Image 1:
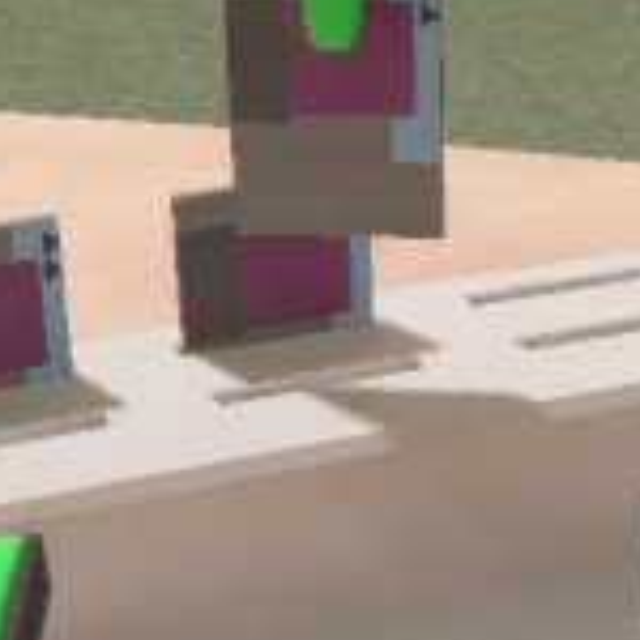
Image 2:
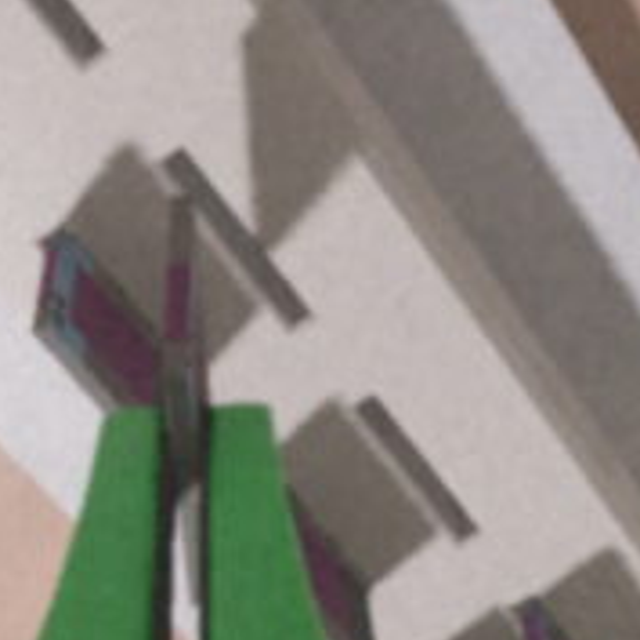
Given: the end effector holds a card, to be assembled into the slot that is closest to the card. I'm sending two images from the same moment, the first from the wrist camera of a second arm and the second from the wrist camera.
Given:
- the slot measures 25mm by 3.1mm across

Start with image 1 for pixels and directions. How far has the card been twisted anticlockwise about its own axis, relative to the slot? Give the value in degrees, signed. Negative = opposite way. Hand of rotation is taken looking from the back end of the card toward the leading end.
-31
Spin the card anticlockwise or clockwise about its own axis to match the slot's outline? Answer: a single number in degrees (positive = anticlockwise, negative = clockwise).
31
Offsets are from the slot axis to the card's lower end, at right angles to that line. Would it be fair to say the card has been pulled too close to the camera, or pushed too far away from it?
pushed
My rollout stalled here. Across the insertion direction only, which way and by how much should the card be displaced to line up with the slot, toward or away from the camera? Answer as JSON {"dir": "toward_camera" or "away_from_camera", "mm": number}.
{"dir": "toward_camera", "mm": 4.5}
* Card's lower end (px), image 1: (340, 233)
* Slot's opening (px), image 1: (321, 379)
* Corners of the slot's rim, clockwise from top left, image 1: (213, 393), (418, 356), (428, 366), (221, 403)
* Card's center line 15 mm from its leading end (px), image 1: (335, 106)
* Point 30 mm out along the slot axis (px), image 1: (309, 127)
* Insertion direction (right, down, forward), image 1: [0.01, 0.89, 0.45]
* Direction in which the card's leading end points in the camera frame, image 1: [0.00, 0.90, 0.44]
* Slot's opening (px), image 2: (239, 242)
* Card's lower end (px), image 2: (192, 303)
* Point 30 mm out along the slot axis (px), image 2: (247, 391)
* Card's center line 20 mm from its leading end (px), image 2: (190, 414)
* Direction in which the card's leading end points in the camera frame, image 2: [-0.06, -0.54, 0.84]
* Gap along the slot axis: 16.0 mm
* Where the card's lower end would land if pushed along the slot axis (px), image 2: (192, 230)
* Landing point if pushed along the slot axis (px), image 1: (345, 363)
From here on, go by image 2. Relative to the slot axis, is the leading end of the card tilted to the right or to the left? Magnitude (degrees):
Right, 1°
